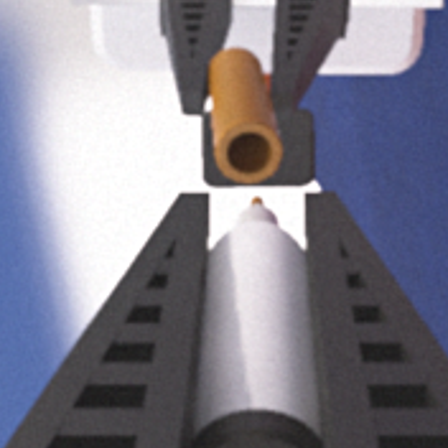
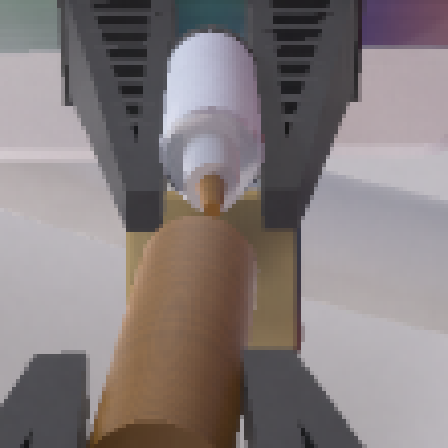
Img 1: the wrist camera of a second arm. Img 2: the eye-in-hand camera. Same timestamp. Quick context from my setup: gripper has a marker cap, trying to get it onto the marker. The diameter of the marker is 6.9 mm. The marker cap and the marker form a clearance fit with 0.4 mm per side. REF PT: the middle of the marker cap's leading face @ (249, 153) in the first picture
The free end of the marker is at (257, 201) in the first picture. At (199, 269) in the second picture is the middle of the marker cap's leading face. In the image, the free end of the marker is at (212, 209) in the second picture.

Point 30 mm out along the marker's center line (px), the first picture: (257, 124)
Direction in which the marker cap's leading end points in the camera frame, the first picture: [0.07, 0.42, -0.91]
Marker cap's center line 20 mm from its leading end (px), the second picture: (180, 359)
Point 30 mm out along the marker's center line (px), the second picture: (213, 320)
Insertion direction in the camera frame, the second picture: [0.00, -0.44, 0.90]
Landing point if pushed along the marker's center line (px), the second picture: (200, 182)
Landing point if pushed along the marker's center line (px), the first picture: (247, 221)

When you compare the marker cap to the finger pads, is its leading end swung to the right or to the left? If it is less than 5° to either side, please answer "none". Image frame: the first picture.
Right

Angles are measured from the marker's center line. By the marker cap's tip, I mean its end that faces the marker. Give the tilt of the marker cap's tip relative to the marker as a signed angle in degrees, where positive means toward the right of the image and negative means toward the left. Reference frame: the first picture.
+4°

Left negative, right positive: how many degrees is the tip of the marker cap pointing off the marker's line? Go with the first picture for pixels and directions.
4°

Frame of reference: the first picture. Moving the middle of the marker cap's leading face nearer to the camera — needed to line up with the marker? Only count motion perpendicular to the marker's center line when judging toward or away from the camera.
Yes

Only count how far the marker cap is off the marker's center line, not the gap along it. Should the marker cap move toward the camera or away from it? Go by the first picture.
toward

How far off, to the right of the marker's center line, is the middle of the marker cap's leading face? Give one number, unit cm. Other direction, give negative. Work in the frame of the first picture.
-0.13

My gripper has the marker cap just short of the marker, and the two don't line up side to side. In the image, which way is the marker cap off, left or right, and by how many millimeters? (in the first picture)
Left, 1.3 mm
